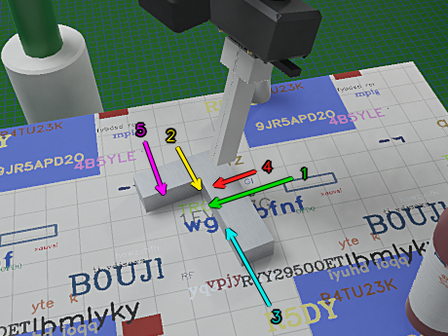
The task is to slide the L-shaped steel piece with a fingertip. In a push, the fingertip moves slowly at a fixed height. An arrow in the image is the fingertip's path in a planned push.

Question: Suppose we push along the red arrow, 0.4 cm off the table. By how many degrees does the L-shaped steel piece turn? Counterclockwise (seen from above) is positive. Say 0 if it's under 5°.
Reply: 18
